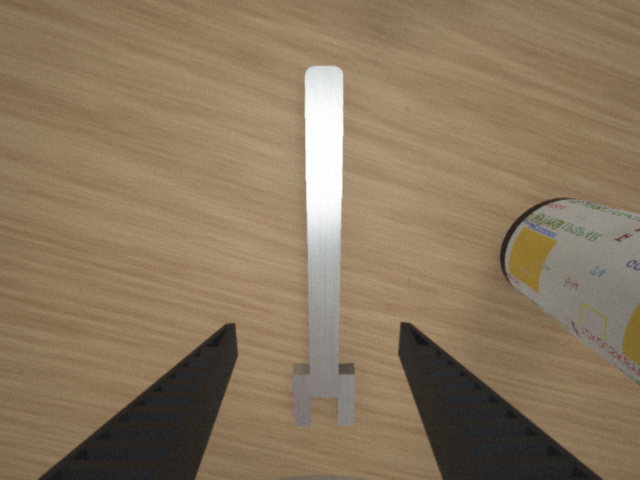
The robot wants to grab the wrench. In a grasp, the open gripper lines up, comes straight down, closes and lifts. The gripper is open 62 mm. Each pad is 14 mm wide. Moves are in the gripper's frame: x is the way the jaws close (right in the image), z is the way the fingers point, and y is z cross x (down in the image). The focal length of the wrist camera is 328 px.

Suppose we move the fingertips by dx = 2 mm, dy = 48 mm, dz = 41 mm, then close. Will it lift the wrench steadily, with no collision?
Yes
